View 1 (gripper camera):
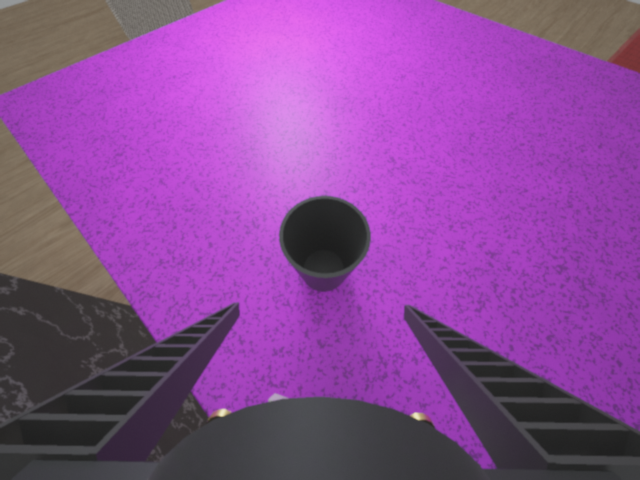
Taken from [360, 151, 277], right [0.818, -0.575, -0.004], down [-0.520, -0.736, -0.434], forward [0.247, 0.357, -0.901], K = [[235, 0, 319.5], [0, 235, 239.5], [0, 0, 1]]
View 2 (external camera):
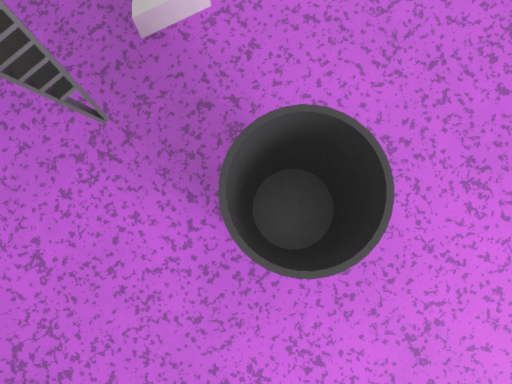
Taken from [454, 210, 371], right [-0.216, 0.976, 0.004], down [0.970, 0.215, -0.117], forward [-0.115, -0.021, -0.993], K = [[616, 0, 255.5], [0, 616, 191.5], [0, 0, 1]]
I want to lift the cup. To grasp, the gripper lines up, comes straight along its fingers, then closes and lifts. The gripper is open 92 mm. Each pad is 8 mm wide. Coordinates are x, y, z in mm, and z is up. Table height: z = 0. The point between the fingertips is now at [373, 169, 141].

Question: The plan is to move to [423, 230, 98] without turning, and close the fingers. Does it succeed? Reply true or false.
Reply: true

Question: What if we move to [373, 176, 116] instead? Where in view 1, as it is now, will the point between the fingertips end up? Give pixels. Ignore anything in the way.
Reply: [315, 307]

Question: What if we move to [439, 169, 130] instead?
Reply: [401, 254]

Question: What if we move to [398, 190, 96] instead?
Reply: [332, 279]

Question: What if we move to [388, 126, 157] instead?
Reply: [403, 365]
